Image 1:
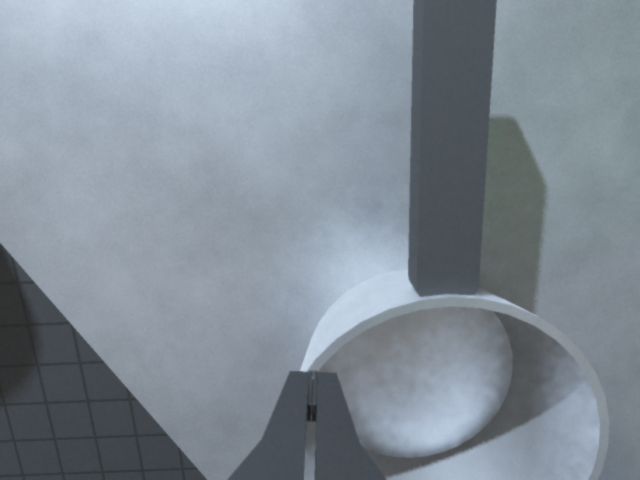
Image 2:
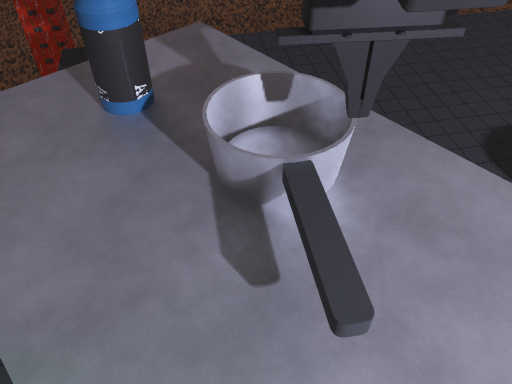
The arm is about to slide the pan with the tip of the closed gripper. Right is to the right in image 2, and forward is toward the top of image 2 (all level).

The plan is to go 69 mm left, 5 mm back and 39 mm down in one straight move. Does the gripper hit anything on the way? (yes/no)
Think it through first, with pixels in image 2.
Path of the gripper's tip: (357, 115) to (261, 161)
Height above the table: 74 mm to 35 mm
Nothing is in the way.
Answer: no
